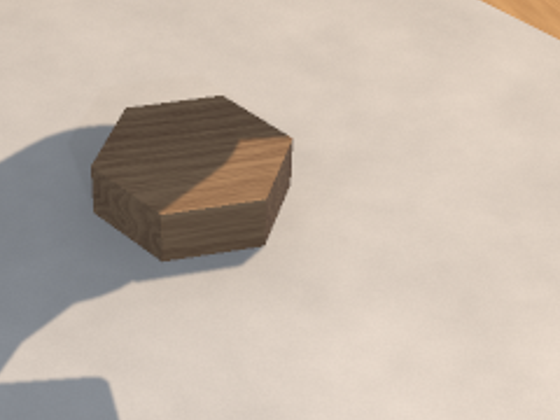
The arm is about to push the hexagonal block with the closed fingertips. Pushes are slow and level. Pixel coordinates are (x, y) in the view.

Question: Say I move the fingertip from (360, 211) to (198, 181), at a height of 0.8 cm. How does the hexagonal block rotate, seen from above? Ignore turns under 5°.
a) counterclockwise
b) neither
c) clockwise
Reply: b
